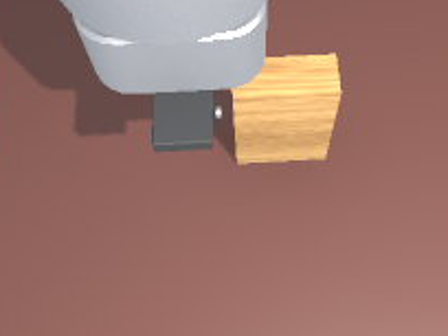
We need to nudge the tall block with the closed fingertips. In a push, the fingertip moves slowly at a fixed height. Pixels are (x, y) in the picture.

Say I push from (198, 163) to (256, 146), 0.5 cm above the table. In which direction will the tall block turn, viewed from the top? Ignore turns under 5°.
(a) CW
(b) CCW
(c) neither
c
